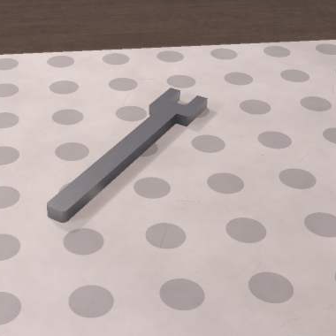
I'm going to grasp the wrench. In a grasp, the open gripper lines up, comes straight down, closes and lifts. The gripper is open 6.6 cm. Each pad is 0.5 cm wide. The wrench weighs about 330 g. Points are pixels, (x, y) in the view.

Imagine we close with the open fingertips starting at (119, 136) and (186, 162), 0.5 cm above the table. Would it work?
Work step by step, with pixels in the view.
Way in: clear.
The fingers overlap it by 0.5 cm from their tips.
Width at the pads: 1.7 cm
Once gripped, the pads press on it head-on.
Weight: about 330 g
Center of mass: (136, 143), 0.0 cm horizontally from the middle of where it's gripped
The pads can hold that.
Answer: Yes
